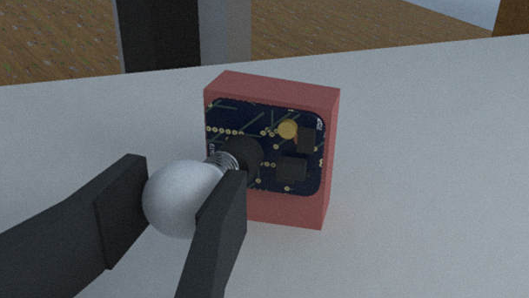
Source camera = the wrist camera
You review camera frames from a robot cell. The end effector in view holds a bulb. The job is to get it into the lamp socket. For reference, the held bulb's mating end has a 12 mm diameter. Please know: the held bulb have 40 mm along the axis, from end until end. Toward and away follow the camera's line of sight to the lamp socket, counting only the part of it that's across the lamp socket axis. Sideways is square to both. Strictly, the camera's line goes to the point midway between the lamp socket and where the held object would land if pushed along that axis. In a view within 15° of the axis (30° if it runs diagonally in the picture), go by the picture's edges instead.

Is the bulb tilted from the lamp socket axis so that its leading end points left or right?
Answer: right

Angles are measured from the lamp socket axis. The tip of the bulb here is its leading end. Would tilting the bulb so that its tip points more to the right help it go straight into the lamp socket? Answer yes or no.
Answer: no
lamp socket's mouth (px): (232, 168)
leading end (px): (224, 165)
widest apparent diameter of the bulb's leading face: 32 px
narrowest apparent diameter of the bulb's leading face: 25 px
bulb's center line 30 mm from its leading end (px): (182, 204)
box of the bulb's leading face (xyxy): [209, 150, 239, 178]
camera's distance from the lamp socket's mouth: 19.0 cm
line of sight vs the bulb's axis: 35.8°

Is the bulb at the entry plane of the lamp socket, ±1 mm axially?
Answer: yes
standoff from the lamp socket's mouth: 0.7 mm
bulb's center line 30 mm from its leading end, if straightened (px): (191, 209)
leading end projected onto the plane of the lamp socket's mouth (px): (224, 164)
